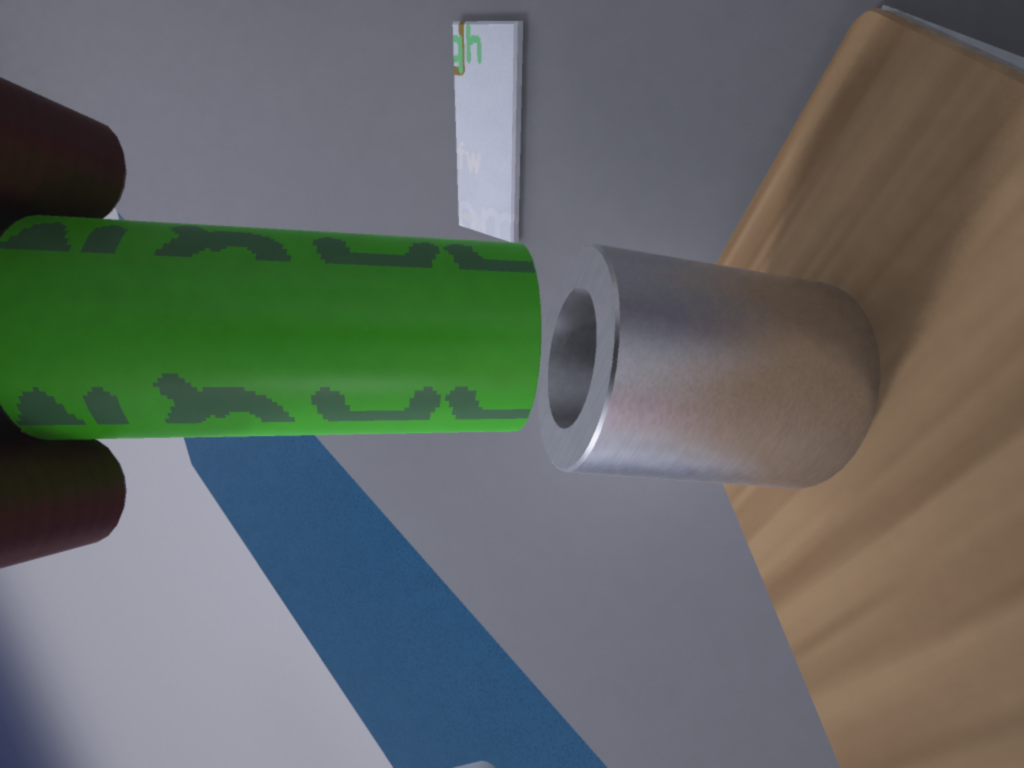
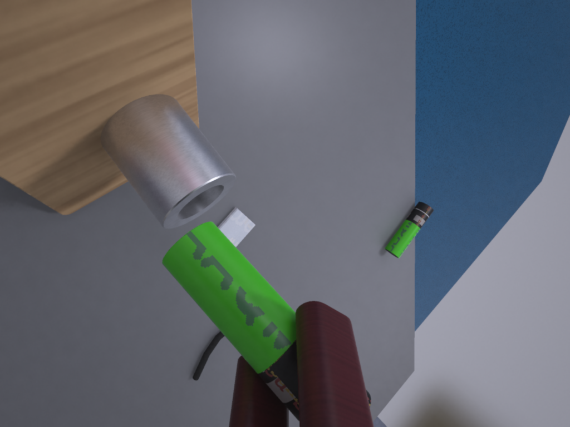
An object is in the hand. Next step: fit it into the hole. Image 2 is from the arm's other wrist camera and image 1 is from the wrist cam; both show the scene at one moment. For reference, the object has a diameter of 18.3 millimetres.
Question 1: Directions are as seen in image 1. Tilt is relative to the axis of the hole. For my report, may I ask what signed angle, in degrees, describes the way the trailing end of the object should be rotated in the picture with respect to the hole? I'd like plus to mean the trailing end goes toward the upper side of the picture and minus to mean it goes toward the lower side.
+6°
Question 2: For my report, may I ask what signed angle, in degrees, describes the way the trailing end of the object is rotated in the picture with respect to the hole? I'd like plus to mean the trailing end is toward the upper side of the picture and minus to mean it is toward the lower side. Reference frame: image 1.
-6°
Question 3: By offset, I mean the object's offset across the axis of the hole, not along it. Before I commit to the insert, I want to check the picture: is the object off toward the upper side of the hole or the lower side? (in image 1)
It's off toward the upper side in the picture.
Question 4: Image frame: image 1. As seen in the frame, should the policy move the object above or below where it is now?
Below
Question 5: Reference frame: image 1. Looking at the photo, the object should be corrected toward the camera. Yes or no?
No
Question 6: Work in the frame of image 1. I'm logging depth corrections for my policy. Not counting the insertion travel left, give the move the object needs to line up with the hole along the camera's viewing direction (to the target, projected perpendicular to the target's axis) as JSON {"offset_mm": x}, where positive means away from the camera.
{"offset_mm": 16.9}
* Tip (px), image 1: [518, 338]
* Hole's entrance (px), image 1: [569, 357]
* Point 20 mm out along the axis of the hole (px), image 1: [417, 339]
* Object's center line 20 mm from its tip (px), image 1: [304, 334]
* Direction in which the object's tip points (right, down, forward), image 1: [0.97, 0.00, 0.23]
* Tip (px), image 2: [188, 242]
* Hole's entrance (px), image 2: [201, 202]
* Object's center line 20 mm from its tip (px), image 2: [233, 293]
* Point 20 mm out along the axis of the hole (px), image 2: [236, 248]
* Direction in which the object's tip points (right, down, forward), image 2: [-0.69, -0.72, 0.13]
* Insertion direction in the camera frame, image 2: [-0.62, -0.78, 0.08]
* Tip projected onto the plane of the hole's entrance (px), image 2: [165, 212]
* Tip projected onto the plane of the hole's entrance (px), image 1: [622, 351]
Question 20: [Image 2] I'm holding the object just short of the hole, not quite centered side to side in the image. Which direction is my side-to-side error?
Leftward.
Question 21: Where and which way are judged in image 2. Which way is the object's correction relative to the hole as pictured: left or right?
Right
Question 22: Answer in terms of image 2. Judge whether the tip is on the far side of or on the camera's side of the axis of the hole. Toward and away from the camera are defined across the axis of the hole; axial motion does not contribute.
Camera's side
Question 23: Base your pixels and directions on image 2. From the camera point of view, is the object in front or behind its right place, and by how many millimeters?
In front, 13.2 mm
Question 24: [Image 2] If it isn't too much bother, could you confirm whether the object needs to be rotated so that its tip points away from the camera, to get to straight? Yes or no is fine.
No
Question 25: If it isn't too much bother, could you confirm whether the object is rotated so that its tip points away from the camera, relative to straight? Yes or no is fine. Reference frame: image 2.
Yes
